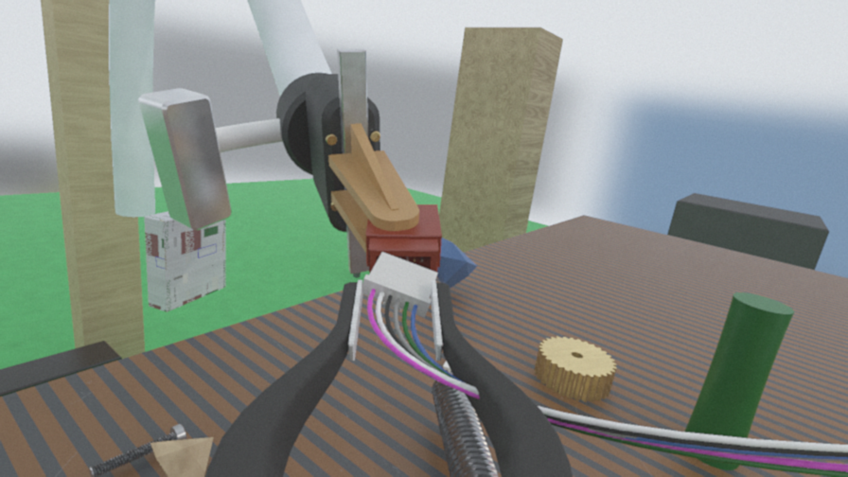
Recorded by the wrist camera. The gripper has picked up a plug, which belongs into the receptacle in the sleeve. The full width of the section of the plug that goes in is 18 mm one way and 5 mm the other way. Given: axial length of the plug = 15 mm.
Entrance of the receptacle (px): (403,262)
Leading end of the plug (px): (408,268)
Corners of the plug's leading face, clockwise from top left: (382,251), (437,272), (433,284), (378,264)
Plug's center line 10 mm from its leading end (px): (399,287)
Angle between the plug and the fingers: 15 degrees
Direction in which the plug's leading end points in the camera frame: [0.22, -0.49, 0.84]
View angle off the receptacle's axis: 33 degrees
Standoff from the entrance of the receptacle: 12.8 mm
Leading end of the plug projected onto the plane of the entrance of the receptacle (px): (407,246)
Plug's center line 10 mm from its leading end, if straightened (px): (408,287)
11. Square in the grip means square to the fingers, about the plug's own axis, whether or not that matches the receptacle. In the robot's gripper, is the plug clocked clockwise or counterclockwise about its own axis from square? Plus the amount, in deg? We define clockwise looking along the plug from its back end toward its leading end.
14 degrees clockwise
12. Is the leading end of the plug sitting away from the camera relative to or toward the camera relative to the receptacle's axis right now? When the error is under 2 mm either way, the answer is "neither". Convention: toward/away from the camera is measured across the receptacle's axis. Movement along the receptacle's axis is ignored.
Toward
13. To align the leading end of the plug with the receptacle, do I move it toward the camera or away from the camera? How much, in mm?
6.4 mm away
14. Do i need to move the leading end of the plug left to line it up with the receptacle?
Yes
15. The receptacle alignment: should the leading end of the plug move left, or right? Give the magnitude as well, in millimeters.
1.4 mm left
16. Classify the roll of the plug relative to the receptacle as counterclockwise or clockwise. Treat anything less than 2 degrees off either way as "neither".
Clockwise
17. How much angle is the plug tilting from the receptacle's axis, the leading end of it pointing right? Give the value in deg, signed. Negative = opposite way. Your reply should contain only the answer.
15
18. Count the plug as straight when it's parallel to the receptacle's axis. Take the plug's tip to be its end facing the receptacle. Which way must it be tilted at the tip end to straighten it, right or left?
left
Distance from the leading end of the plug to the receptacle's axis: 6.6 mm
